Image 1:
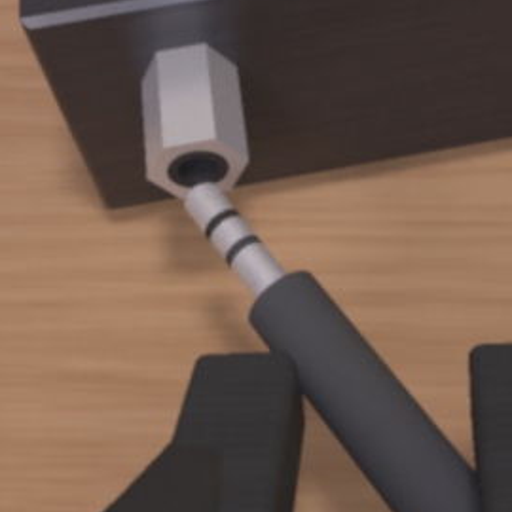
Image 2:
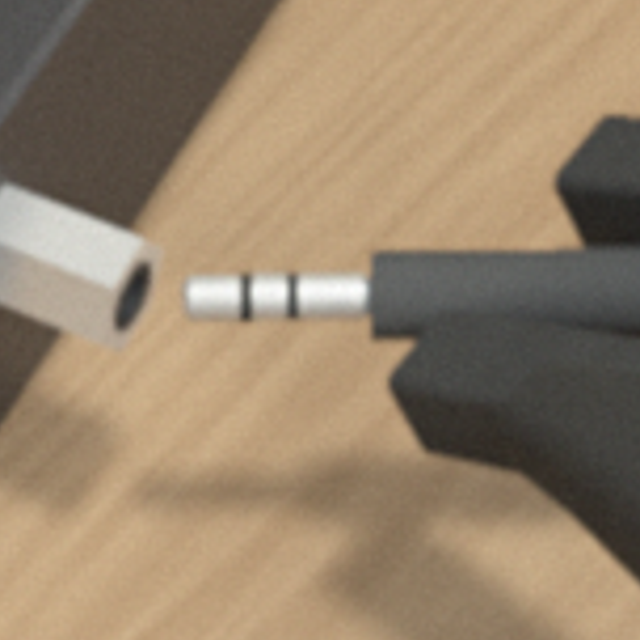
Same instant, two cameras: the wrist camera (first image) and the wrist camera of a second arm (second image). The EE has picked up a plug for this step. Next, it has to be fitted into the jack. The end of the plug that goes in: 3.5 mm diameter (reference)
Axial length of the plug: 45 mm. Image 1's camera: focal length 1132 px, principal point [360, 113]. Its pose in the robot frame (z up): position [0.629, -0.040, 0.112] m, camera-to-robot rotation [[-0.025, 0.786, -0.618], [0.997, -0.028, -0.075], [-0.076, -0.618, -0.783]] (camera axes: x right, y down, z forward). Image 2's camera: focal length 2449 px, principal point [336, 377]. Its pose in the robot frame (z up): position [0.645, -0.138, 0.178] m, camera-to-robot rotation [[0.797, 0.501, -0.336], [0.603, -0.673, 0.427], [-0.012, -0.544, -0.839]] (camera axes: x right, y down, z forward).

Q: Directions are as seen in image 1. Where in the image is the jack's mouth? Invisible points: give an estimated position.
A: [198, 169]

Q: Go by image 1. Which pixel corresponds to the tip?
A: [198, 193]

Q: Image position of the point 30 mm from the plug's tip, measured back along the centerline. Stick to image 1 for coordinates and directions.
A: [395, 443]

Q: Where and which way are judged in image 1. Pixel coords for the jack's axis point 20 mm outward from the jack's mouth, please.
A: [216, 357]

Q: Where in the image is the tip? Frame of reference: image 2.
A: [184, 298]

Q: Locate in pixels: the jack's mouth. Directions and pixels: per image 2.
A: [132, 296]

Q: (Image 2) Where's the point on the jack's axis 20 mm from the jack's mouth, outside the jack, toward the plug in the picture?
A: [368, 392]

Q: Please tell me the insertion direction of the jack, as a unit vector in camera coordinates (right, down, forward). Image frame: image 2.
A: [-0.90, -0.36, 0.25]

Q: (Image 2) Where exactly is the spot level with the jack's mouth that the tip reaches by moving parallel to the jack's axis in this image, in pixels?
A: [130, 276]

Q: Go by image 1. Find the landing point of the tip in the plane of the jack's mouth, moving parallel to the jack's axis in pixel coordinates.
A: [194, 154]

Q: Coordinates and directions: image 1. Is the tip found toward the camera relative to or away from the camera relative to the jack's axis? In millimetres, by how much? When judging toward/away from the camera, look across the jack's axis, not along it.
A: toward, 2.4 mm

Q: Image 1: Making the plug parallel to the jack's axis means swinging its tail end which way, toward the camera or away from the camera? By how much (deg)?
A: away, 4°

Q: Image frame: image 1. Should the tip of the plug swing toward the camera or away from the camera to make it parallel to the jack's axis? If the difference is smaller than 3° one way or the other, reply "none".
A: toward

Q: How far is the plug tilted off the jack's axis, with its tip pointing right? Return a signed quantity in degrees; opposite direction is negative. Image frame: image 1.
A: -26

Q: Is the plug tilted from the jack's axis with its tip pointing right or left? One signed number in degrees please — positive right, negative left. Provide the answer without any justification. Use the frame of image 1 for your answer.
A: -26

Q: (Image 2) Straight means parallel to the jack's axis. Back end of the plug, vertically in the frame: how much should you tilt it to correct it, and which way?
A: 23°, down

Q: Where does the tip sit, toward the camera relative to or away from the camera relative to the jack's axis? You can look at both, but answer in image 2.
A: toward

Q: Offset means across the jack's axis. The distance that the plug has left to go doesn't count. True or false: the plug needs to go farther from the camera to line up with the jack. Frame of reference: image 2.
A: True
